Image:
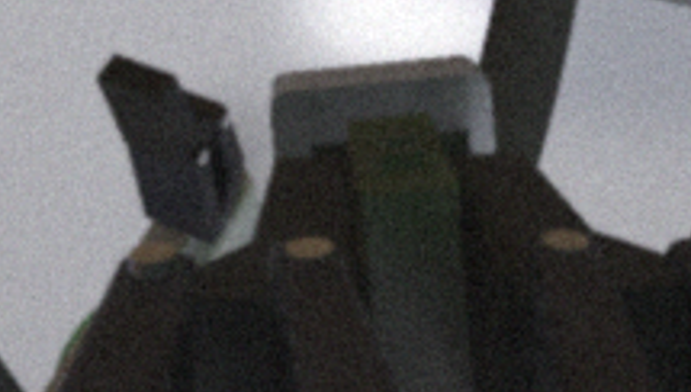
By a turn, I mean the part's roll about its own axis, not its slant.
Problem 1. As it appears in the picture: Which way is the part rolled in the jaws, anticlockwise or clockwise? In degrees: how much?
4 degrees anticlockwise

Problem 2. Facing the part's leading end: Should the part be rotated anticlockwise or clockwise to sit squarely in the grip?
anticlockwise

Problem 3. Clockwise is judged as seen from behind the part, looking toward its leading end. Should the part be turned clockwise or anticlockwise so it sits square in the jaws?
clockwise

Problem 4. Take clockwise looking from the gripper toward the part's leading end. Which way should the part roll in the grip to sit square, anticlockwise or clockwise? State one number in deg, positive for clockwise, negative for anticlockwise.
+4

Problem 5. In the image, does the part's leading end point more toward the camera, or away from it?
away
